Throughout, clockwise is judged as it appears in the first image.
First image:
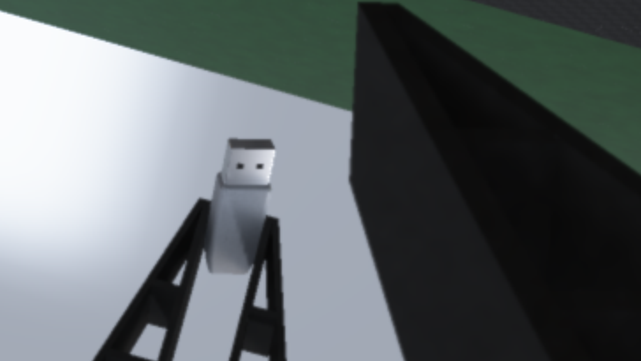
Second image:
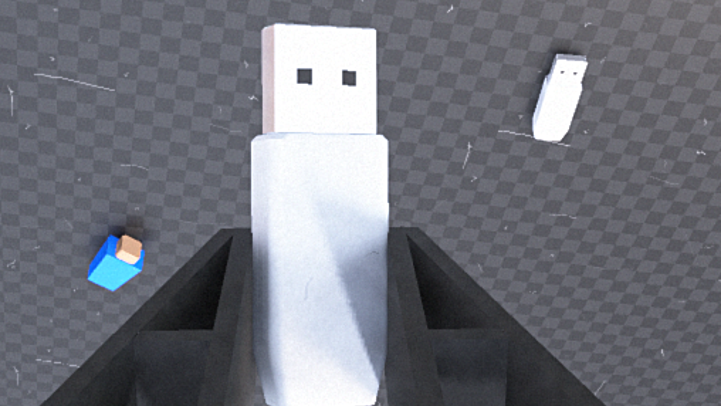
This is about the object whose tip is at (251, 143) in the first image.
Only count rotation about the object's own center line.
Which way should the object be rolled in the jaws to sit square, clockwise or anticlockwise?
Clockwise
